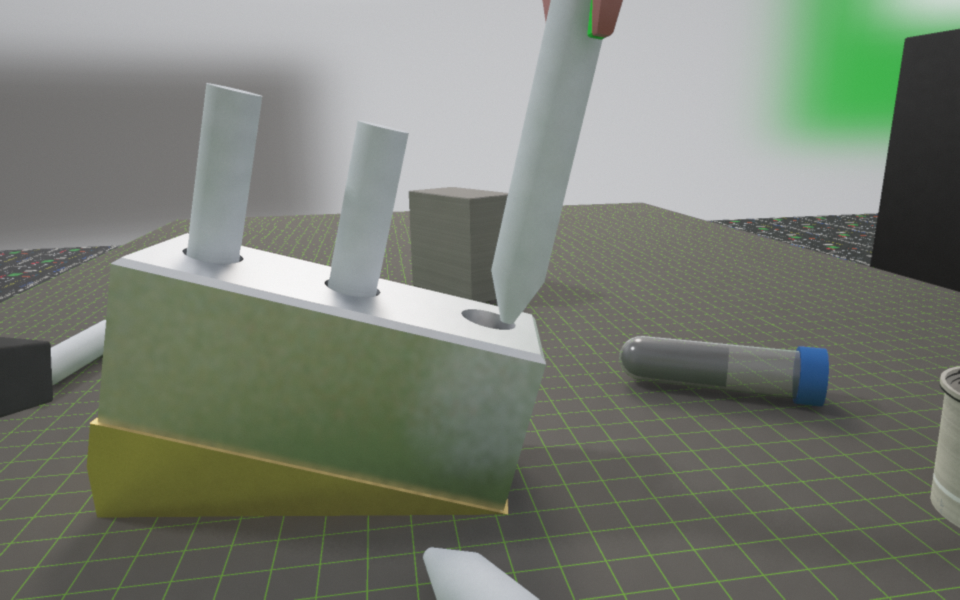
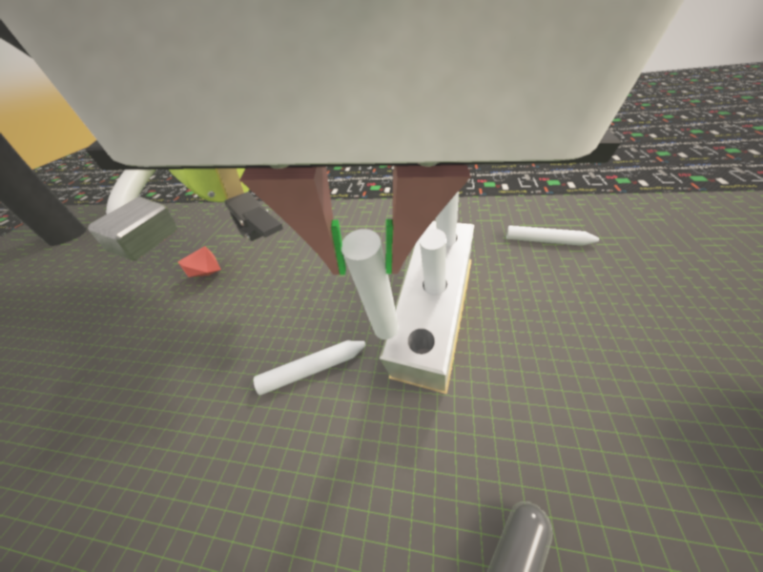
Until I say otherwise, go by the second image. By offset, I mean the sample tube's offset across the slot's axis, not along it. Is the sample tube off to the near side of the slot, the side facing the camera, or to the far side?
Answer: far
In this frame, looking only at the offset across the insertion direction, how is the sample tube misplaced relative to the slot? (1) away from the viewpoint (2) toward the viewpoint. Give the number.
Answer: 1
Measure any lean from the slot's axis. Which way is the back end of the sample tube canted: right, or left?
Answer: It's canted right.
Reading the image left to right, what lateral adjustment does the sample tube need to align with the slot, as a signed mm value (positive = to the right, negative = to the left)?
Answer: +18.2 mm
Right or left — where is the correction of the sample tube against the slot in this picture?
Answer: Right
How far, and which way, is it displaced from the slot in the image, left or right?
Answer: 18.2 mm left
